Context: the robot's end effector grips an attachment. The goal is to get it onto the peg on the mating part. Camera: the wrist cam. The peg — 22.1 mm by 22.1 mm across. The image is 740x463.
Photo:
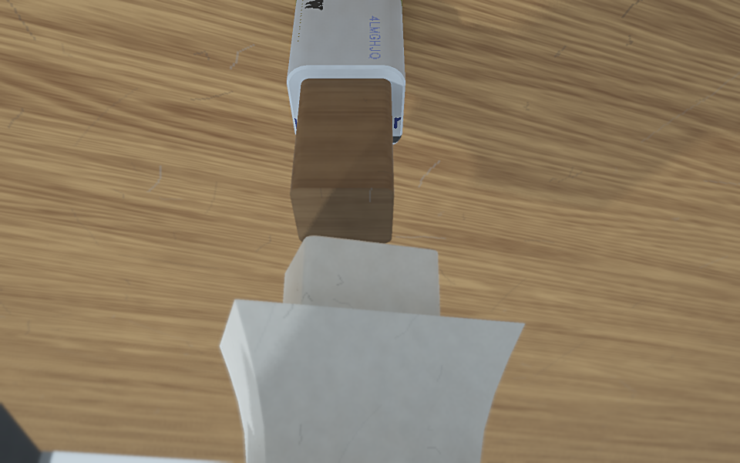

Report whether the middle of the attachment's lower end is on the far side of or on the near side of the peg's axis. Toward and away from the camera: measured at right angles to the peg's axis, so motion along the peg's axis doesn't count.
Near side
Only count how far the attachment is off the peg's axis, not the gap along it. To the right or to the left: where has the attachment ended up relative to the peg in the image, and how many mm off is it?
To the right, 3 mm
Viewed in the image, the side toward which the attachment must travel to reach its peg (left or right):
Left
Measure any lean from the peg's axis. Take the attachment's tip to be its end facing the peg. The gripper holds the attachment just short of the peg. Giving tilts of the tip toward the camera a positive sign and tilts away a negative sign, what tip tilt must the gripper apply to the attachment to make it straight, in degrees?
-11°
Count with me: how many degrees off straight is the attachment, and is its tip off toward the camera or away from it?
11 degrees, toward the camera.
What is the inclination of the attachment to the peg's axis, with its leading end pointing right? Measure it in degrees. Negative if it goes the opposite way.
0
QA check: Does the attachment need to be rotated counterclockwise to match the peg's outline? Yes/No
Yes
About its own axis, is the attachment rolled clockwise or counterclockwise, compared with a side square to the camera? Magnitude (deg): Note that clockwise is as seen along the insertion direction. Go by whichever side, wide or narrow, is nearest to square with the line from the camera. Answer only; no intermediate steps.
Clockwise, 16°
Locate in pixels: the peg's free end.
(343, 217)
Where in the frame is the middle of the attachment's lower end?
(356, 263)
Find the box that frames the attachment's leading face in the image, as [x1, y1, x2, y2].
[283, 233, 441, 285]
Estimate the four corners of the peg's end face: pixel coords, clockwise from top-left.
(288, 187), (394, 187), (391, 243), (299, 243)
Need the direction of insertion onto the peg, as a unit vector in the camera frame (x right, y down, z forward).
[0.00, -0.84, 0.55]
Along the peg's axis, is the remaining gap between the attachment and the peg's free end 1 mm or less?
No
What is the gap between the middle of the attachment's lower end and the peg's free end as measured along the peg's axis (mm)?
12 mm
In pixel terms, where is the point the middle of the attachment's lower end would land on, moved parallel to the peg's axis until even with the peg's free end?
(357, 216)
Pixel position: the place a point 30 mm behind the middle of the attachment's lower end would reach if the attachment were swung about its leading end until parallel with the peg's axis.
(354, 405)
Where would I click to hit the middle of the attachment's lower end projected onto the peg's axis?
(342, 264)
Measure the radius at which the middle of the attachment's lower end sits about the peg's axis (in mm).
3 mm
